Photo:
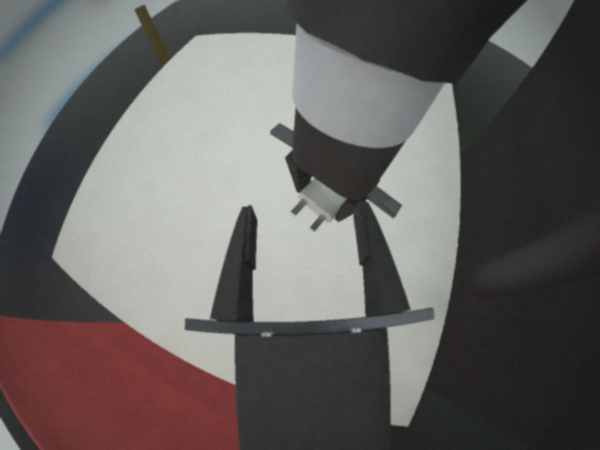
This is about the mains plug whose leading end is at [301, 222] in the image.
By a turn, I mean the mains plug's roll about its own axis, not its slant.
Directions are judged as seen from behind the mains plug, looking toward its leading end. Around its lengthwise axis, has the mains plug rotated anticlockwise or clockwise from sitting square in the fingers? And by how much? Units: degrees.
Anticlockwise, 6°
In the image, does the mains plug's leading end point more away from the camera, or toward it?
Toward
